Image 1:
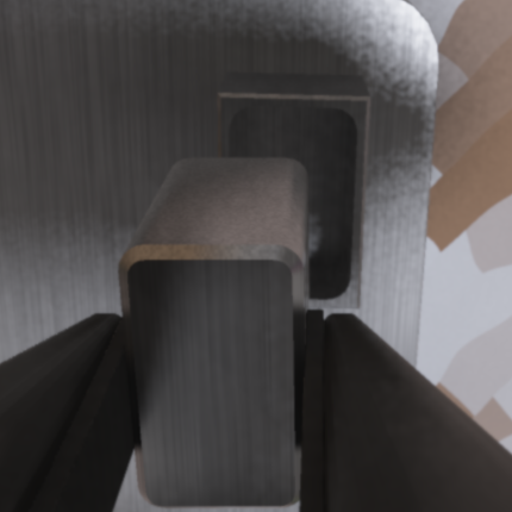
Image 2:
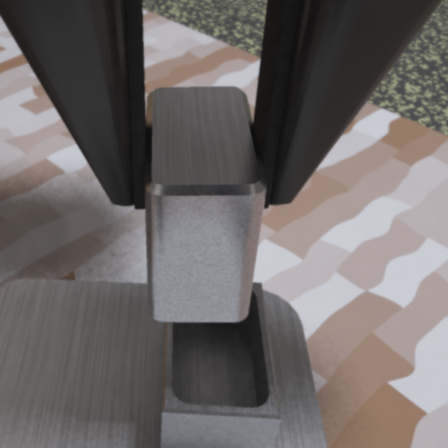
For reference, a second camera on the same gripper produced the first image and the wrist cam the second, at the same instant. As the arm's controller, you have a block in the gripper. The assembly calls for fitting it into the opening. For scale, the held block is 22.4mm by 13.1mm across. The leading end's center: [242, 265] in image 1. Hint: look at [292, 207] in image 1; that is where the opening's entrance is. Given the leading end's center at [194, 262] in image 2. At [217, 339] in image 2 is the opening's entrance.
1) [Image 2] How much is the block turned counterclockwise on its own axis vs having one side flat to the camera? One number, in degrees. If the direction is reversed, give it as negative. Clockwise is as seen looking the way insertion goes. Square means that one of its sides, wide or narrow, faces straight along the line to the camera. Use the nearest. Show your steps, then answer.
Across its leading end, its midline runs from [154, 263] to [234, 262]
Square to the camera, that would run from [154, 260] to [234, 265]
So it's rolled about 5° counterclockwise
Answer: 5
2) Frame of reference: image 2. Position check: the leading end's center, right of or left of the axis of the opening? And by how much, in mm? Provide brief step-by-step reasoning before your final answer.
Leading end at [194, 262], opening at [217, 339]
Gap along the axis ≈ 17.6 mm
Pushed straight in, it lands at [188, 338]
Its miss has a component of 29.1 px left
Scale that way ≈ 6.16 px/mm
Offset = 29.1 / 6.16 = 4.7 mm
Answer: Left, 4.7 mm
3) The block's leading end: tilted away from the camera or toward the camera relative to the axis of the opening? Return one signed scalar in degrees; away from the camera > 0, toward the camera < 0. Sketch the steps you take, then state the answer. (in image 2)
Leading end at [194, 262]
20 mm back along its center line: [199, 148]
If it were straight, that would be at [204, 147]
The difference has a component of 1.4 px toward the camera
At about 4.65 px/mm, that's 1.4 / 4.65 = 0.3 mm
Its back end leans asin(0.3 / 20) = 1° that way, so its leading end points away from the camera
Answer: 1
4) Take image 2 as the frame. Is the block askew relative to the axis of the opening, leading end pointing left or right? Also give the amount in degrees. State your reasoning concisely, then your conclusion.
Leading end at [194, 262]
20 mm back along its center line: [199, 148]
If it were straight, that would be at [204, 147]
The difference has a component of 4.1 px left
At about 8.27 px/mm, that's 4.1 / 8.27 = 0.5 mm
Its back end leans asin(0.5 / 20) = 1° that way, so its leading end points right
Answer: Right, 1°
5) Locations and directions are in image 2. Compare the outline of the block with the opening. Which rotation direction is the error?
Counterclockwise
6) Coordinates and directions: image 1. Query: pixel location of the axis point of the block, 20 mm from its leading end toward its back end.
[219, 371]
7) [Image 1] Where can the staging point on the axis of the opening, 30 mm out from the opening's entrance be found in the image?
[289, 323]
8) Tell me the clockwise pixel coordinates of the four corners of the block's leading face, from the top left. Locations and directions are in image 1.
[178, 163], [300, 163], [301, 358], [190, 358]
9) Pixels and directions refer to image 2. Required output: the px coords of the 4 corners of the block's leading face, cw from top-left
[155, 215], [227, 214], [242, 321], [154, 320]
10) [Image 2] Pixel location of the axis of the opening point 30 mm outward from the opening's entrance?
[236, 197]
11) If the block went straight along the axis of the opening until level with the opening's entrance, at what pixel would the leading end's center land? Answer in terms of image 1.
[251, 206]
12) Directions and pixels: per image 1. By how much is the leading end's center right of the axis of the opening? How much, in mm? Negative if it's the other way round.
-4.7
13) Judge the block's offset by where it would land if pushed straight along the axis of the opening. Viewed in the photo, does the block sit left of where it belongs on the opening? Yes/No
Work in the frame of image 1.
Yes
